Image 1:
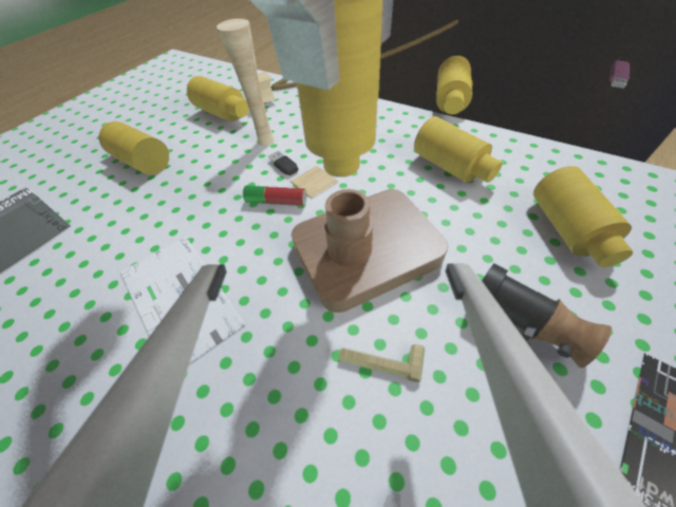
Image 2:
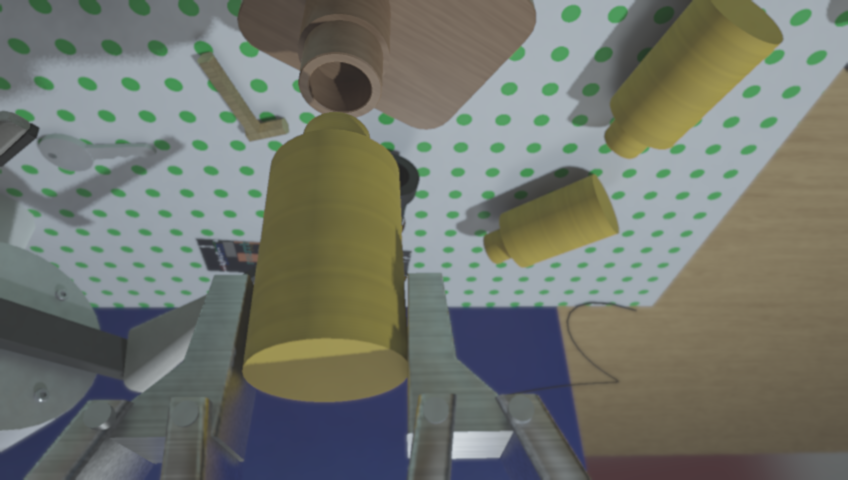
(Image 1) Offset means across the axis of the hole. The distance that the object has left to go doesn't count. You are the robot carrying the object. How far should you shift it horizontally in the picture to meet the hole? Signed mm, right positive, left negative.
+1.7 mm
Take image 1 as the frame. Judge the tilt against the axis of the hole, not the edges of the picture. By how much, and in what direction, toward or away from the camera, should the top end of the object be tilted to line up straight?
3° toward the camera
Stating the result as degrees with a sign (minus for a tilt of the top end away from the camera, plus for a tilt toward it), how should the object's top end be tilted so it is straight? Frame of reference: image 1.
+3°
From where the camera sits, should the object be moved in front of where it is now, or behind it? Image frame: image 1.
in front
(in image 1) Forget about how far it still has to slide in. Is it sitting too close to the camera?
No
